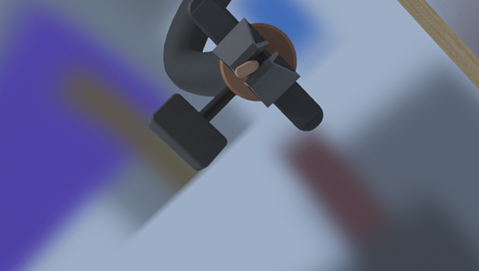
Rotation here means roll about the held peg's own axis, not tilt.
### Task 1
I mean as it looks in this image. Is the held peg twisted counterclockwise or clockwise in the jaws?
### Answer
Clockwise

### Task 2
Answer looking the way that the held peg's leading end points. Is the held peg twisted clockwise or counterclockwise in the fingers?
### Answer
Counterclockwise

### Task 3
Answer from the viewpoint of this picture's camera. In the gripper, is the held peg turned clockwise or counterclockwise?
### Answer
Clockwise
